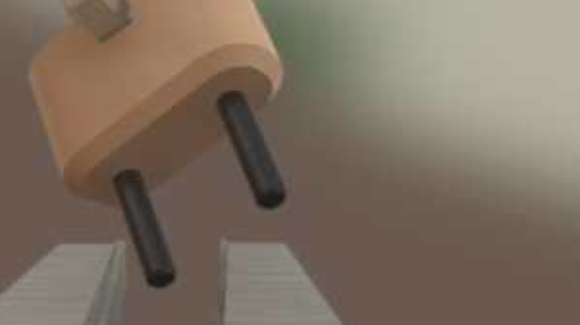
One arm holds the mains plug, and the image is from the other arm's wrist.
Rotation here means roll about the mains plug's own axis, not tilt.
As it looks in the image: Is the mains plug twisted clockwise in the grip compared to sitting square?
no
